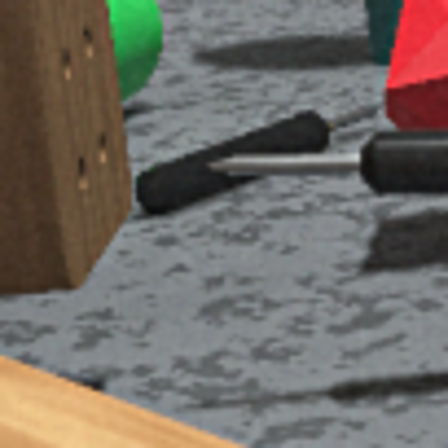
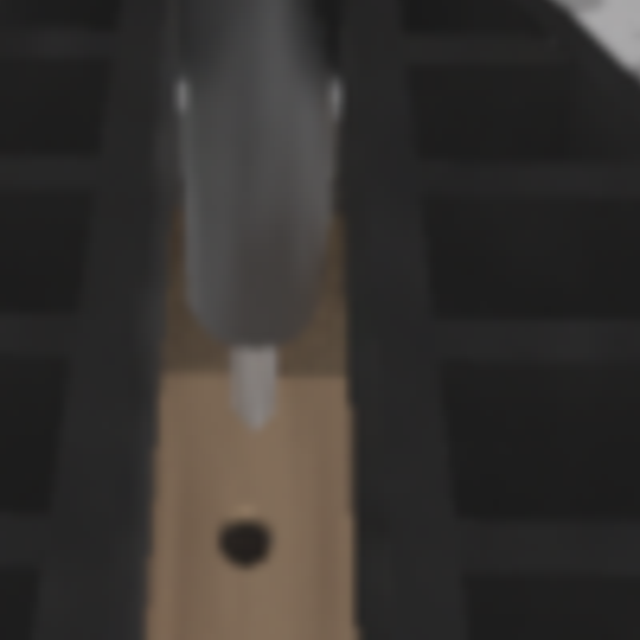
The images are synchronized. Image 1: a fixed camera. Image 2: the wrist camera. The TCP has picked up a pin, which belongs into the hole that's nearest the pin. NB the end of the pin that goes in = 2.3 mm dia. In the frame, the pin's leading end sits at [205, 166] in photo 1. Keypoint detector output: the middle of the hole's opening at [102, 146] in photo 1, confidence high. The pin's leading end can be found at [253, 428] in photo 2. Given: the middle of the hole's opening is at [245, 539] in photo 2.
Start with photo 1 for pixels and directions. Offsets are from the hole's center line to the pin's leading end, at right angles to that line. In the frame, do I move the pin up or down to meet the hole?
up
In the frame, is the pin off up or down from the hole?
down
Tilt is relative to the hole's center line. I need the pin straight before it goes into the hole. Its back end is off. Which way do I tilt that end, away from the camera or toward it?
Toward the camera.
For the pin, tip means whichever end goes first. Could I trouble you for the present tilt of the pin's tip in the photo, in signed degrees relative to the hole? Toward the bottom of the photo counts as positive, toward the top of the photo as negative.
-4°
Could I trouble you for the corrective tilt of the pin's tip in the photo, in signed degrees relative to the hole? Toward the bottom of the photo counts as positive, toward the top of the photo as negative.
+4°
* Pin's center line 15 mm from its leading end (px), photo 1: [339, 164]
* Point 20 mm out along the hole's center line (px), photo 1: [280, 130]
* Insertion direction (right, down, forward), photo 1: [-1.00, 0.09, 0.00]
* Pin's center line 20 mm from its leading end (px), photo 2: [256, 279]
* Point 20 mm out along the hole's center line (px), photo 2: [255, 439]
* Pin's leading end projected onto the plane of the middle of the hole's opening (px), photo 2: [248, 484]
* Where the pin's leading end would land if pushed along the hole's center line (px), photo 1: [106, 175]
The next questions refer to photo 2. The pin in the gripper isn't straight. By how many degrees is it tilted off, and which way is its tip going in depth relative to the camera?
5°, tip toward the camera
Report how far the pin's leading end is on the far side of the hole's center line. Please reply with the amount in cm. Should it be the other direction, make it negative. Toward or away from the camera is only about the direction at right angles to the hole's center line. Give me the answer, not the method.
0.34
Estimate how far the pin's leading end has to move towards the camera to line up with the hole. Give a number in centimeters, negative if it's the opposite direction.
0.34
